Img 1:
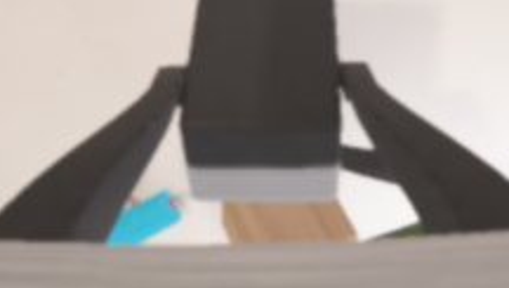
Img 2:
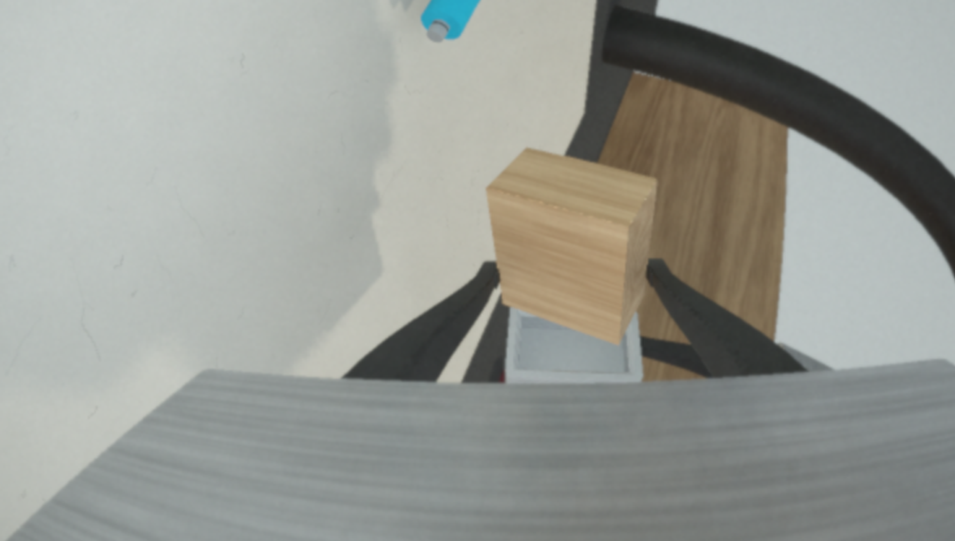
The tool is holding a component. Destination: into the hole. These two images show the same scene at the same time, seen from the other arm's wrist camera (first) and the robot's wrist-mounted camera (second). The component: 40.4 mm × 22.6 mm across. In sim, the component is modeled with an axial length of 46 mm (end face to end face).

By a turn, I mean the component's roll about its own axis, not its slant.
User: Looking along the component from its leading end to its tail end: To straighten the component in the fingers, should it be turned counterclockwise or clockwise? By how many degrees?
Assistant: clockwise, 25.6°

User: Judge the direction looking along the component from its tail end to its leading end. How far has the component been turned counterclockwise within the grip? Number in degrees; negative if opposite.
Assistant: -25.6

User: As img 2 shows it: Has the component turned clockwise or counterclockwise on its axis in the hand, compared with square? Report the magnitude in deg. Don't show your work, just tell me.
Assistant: clockwise, 25.6°

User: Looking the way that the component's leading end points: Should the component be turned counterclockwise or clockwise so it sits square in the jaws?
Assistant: counterclockwise
